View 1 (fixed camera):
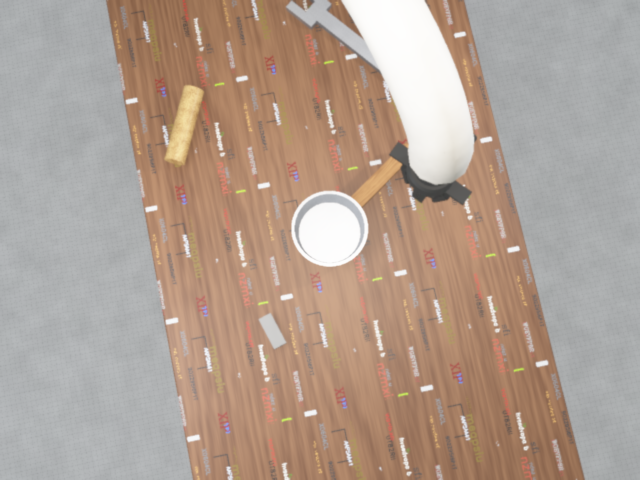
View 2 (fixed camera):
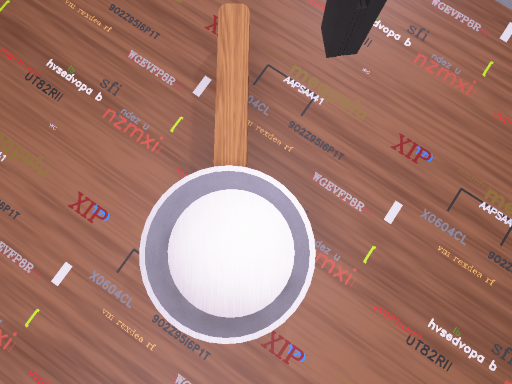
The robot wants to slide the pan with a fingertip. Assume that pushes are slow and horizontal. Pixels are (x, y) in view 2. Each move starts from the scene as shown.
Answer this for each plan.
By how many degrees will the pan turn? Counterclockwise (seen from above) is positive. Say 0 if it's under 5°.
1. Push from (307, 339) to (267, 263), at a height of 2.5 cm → 6
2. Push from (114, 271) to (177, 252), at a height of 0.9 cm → 0
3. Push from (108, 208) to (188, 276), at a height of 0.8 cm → 34
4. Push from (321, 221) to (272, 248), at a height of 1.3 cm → -18
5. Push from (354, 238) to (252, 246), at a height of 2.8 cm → -8
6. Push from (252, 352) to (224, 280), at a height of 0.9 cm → -7
